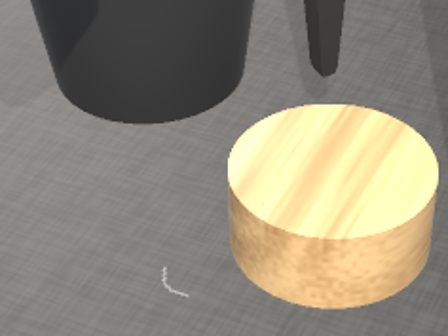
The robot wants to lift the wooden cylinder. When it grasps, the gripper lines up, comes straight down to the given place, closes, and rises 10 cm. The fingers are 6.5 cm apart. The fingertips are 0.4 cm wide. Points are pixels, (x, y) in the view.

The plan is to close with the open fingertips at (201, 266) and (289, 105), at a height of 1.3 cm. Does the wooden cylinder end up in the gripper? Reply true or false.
false
